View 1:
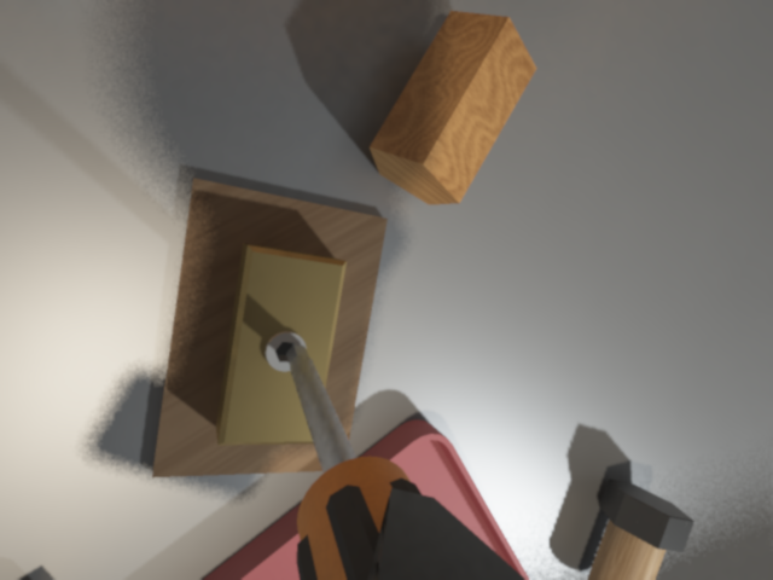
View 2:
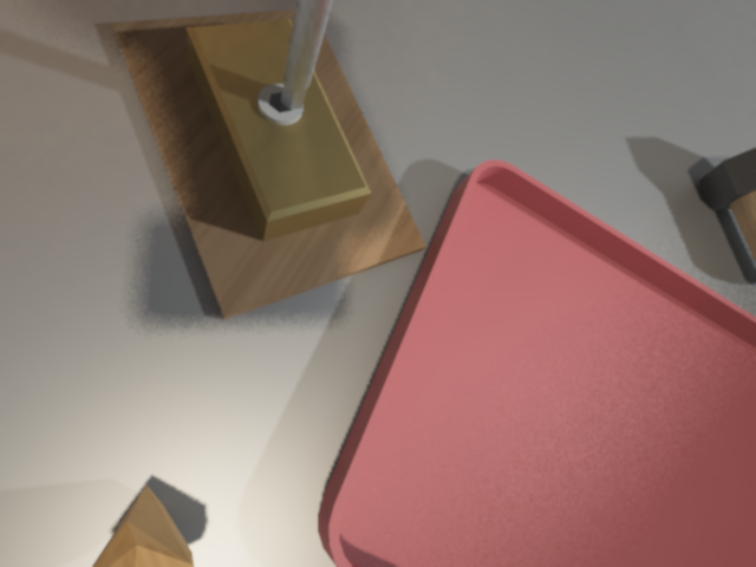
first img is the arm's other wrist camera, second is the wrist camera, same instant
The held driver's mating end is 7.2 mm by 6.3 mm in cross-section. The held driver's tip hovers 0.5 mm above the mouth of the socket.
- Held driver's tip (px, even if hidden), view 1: (296, 354)
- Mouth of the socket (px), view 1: (286, 352)
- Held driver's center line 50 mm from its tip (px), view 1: (328, 436)
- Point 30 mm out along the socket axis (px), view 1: (308, 383)
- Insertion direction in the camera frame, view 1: [-0.39, -0.14, 0.91]
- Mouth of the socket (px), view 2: (281, 102)
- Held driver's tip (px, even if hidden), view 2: (292, 100)
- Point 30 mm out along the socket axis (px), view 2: (296, 14)
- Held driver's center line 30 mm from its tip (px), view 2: (309, 24)
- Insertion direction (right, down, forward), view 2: [-0.31, 0.30, 0.90]
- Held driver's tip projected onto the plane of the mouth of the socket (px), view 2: (292, 101)
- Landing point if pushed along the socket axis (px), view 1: (296, 353)
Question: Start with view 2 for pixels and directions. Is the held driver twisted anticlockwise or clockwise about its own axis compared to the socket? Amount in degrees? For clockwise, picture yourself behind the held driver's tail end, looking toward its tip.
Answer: Clockwise, 0.7°
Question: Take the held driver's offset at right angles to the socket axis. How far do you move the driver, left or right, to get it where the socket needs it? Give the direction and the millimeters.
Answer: 2.9 mm left
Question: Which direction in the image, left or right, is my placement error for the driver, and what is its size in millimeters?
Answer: Right, 2.9 mm
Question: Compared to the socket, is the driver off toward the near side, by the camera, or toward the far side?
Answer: Toward the far side, 1.4 mm.
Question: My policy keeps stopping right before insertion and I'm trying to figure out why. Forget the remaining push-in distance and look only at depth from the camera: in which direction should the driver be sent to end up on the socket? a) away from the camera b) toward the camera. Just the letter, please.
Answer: b
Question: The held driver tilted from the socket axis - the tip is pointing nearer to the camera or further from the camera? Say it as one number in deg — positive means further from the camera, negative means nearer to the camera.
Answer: 6.5
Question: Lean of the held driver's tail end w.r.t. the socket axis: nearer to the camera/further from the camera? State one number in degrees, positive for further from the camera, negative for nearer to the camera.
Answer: -6.5
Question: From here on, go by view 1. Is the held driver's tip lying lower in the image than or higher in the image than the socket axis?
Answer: Lower
